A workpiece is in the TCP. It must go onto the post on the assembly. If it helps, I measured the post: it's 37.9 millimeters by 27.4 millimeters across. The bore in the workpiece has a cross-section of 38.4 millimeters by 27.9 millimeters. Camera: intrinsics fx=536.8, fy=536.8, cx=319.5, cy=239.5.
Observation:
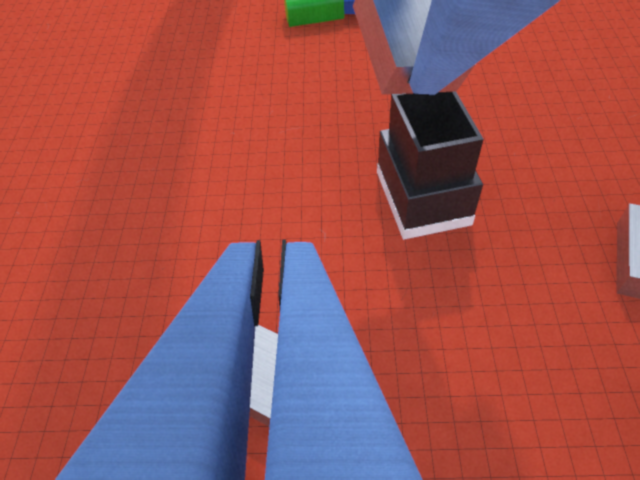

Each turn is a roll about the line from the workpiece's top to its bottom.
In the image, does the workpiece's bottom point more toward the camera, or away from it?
Away
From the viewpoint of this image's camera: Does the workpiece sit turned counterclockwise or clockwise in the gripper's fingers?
Counterclockwise
